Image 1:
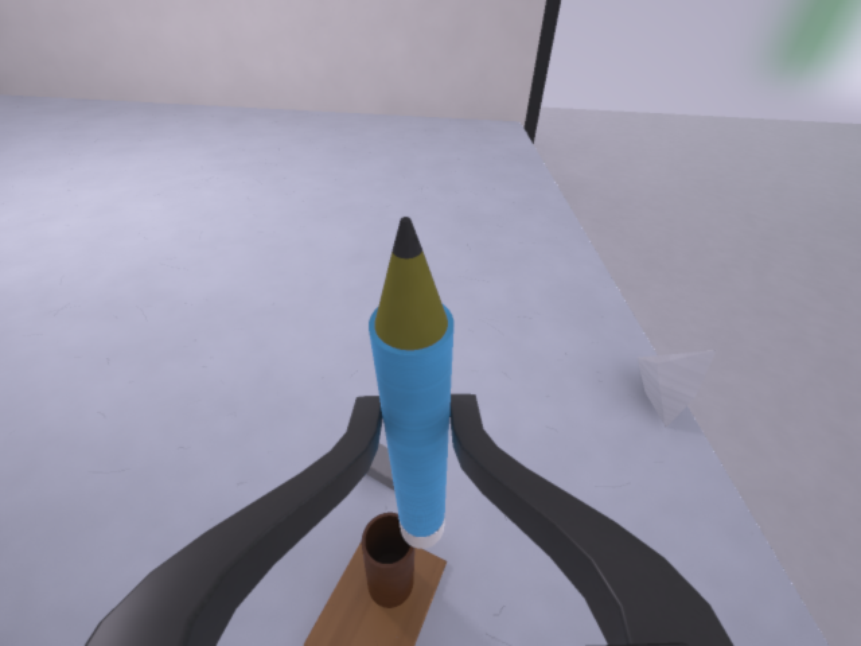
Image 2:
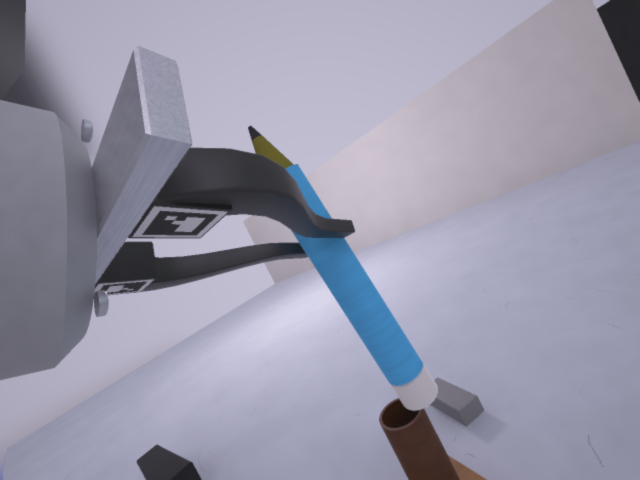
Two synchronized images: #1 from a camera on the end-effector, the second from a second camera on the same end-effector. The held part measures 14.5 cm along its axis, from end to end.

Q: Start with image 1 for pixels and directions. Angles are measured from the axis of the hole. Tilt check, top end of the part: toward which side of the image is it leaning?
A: Left
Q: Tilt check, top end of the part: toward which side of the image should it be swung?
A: Right
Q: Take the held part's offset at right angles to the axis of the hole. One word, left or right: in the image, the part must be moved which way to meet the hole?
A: left
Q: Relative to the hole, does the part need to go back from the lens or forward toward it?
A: Forward toward the lens, 1.9 mm.
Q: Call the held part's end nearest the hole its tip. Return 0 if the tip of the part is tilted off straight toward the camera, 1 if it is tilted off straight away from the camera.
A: 1
